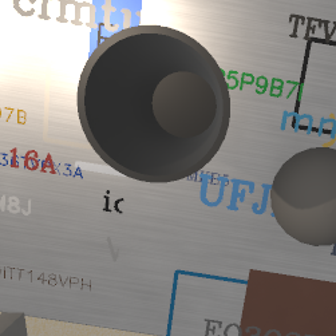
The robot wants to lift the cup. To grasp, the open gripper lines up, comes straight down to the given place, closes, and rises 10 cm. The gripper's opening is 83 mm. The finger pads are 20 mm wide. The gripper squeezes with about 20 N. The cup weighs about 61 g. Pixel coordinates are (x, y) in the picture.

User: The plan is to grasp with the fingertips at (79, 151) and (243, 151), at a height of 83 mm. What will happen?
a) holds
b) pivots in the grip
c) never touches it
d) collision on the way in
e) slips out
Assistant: a
